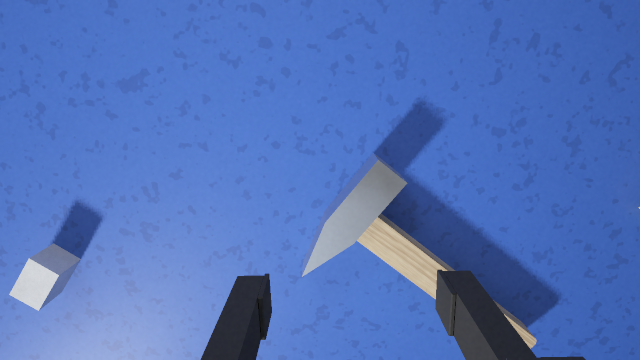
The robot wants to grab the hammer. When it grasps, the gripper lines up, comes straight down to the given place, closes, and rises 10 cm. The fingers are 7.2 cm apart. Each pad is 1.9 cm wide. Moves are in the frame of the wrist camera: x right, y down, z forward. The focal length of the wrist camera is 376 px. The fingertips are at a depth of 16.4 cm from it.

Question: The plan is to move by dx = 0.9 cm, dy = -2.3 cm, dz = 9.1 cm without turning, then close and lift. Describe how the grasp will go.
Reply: It's held firmly, and lifts cleanly.

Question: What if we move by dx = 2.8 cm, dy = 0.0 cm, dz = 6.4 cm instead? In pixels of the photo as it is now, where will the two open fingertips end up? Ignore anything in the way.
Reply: (330, 261) and (449, 258)

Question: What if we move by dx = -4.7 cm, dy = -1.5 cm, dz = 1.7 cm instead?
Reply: (177, 250) and (326, 247)
